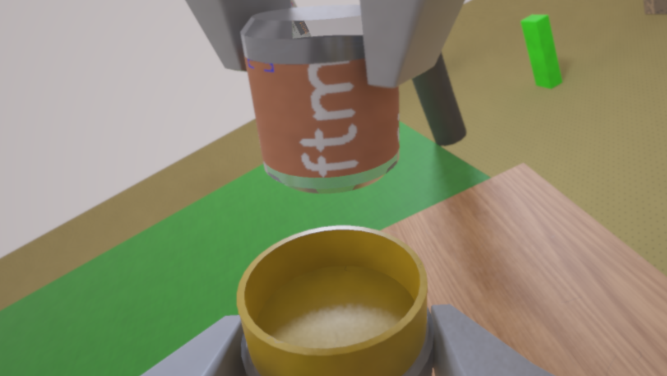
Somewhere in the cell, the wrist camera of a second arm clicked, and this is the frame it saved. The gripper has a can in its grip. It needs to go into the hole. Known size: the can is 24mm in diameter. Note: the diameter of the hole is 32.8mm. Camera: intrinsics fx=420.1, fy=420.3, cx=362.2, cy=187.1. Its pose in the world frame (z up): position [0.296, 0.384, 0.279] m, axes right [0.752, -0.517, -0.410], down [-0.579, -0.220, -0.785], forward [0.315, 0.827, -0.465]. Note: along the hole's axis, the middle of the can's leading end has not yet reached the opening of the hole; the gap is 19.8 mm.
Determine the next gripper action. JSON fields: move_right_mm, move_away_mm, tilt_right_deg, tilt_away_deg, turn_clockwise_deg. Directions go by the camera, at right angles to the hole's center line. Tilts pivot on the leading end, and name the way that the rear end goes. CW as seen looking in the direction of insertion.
{"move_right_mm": -2.1, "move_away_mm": -6.9, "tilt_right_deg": 0, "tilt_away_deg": 0, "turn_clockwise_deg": 0}

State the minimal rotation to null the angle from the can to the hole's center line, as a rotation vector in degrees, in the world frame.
[0, 0, 0]

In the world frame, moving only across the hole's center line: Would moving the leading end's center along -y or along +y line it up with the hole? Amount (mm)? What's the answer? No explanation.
5.2 mm -y

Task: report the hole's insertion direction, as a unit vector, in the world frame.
[-0.32, 0.17, -0.93]

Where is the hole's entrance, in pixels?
(332, 278)

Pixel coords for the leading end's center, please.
(333, 166)

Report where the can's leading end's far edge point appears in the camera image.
(330, 145)

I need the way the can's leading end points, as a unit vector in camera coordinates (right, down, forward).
[0.05, 0.88, 0.48]

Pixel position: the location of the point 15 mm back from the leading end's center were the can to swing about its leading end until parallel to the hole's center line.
(325, 84)

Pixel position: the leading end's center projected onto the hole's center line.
(322, 185)

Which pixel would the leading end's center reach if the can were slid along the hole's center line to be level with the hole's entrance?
(341, 254)
